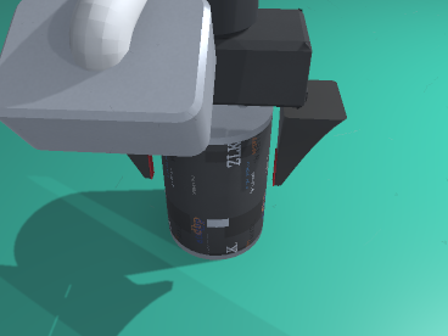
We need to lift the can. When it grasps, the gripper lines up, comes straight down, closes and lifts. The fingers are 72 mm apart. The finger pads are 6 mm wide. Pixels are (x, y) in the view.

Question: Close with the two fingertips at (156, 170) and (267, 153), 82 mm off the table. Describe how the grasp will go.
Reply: A finger hits the can on the way in.
